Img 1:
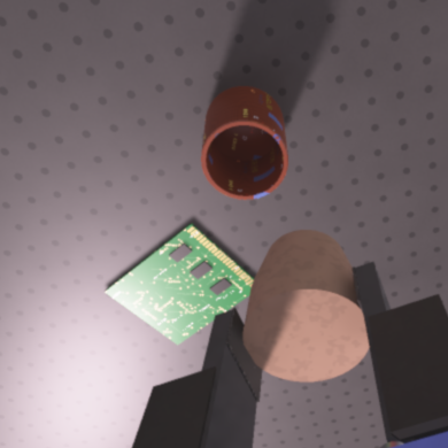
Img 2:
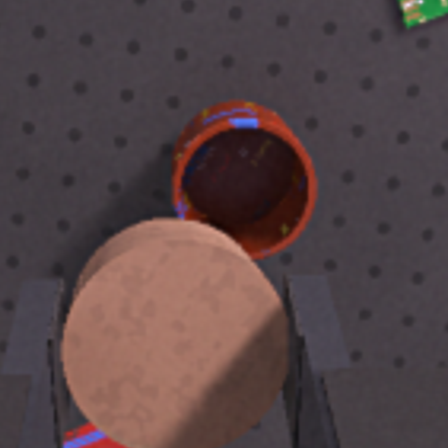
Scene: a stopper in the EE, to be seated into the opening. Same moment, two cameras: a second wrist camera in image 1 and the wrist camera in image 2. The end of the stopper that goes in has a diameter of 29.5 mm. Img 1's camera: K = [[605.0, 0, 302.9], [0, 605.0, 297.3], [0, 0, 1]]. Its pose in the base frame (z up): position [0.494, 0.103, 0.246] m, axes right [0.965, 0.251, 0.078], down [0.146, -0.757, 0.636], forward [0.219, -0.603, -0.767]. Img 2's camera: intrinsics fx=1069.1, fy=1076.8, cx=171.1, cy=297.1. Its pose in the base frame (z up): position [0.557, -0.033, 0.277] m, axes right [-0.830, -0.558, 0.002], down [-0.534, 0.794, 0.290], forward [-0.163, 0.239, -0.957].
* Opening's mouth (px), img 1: [245, 162]
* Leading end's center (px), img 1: [305, 262]
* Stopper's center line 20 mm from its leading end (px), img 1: [306, 309]
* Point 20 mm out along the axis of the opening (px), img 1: [245, 188]
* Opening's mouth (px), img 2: [244, 191]
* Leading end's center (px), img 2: [163, 285]
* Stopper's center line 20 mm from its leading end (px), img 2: [171, 325]
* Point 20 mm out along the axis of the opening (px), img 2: [250, 210]
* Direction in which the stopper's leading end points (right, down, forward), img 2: [-0.07, -0.30, 0.95]
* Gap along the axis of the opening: 75.1 mm
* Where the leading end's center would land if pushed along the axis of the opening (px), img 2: [165, 194]
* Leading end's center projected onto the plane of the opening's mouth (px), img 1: [289, 144]
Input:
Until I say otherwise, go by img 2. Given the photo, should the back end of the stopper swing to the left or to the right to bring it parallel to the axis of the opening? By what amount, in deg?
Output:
Left, 4°
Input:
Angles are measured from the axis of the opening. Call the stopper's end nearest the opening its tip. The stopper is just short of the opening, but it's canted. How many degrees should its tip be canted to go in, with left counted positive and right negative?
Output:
-4°
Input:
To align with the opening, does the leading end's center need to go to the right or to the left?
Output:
Right
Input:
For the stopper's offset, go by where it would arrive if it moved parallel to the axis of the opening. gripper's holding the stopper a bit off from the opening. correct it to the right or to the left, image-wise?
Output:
to the right
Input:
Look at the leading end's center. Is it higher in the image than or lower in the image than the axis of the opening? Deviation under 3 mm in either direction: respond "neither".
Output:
neither
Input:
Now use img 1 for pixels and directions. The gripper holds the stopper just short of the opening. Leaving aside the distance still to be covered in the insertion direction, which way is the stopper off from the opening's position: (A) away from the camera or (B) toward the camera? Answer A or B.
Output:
B
